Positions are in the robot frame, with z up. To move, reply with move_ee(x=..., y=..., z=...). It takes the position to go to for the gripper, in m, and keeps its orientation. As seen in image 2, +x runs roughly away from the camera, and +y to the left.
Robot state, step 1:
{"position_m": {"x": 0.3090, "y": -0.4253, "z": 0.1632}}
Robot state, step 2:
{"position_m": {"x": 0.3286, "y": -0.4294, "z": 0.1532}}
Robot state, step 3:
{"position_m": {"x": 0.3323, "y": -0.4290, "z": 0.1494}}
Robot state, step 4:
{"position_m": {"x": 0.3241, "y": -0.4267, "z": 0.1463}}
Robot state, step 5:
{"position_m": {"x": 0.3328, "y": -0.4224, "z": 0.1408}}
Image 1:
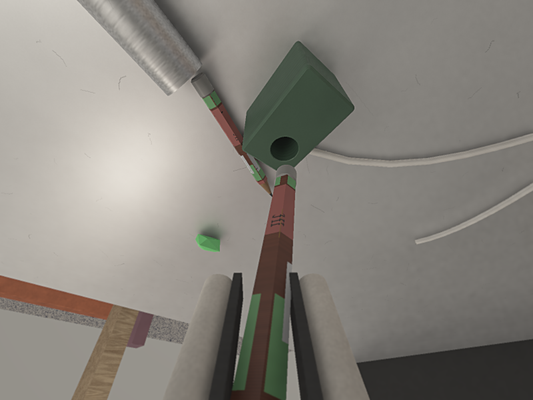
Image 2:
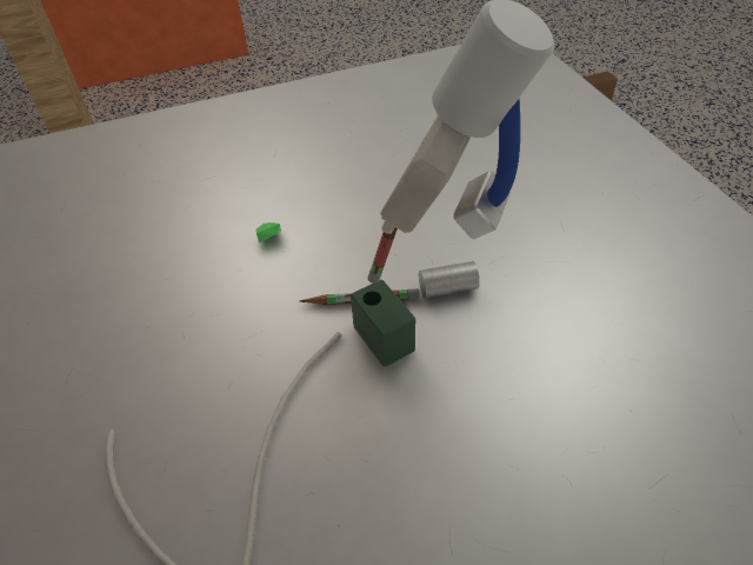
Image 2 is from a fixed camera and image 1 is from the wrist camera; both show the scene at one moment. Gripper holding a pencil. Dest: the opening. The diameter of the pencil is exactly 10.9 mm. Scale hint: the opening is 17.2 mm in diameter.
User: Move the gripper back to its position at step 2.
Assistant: move_ee(x=0.3286, y=-0.4294, z=0.1532)
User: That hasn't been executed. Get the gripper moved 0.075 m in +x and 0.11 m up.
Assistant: move_ee(x=0.4078, y=-0.4224, z=0.2508)
